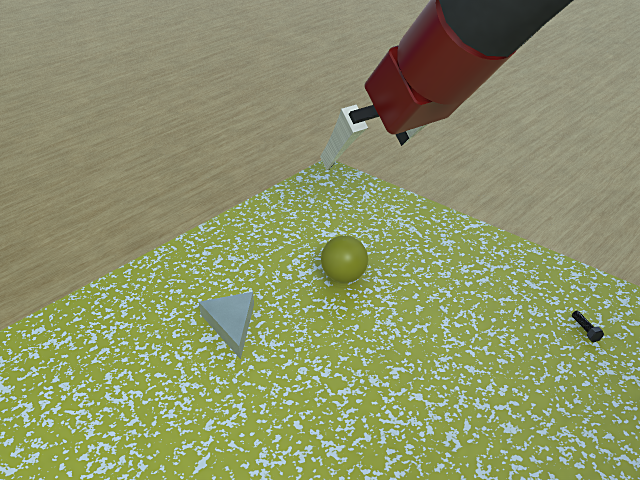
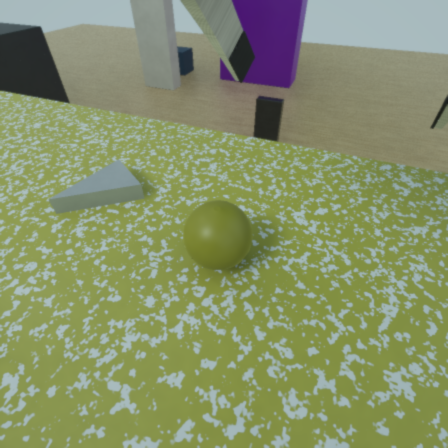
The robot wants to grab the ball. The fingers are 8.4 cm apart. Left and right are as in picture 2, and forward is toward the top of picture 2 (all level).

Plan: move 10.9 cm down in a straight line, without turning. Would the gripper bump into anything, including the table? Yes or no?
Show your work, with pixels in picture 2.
Path of the gripper's tip: [329, 87] to [289, 251]
Height above the table: 11.7 cm to 0.8 cm
After 8.2 cm, a finger hits the ball at [232, 204].
Answer: Yes
